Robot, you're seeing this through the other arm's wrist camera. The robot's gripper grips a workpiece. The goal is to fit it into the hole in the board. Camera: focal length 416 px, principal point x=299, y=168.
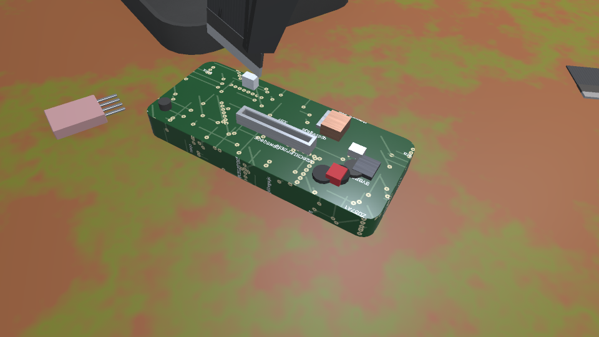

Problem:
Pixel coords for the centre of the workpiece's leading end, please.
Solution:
x=233, y=53
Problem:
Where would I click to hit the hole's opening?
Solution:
x=275, y=124
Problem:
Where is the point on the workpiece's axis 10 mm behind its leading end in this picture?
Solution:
x=234, y=29
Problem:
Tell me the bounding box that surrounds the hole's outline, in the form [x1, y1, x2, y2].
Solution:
[241, 108, 311, 141]
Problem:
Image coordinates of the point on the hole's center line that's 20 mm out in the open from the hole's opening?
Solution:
x=276, y=81
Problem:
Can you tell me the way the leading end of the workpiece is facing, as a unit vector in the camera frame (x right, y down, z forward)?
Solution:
[-0.16, 0.58, 0.80]
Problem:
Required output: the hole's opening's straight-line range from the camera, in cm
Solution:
15.8 cm
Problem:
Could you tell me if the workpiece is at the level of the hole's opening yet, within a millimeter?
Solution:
no
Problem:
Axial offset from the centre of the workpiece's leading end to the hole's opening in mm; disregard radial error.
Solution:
24.4 mm
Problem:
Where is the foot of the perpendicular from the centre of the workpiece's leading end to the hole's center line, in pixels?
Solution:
x=276, y=70
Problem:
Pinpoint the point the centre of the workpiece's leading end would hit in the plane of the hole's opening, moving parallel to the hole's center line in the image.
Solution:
x=237, y=107
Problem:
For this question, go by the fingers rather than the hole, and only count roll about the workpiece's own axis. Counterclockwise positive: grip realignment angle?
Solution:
-19°
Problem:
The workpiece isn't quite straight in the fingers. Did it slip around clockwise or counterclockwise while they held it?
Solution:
It slipped around counterclockwise, 19 degrees.
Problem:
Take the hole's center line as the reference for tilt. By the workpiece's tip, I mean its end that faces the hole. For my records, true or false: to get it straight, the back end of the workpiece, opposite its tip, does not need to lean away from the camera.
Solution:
False
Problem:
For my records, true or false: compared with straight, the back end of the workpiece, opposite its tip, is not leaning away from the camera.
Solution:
True
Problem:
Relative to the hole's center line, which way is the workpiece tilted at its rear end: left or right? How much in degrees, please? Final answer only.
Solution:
6° right
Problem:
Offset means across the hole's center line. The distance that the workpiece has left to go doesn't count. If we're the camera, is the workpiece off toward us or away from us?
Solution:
away from us
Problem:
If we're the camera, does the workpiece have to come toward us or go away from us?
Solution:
toward us
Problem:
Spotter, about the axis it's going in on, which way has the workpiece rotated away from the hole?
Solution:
Clockwise
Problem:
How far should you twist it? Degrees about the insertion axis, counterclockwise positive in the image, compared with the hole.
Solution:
+16
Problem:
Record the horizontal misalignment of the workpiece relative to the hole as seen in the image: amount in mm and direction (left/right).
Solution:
14.4 mm left
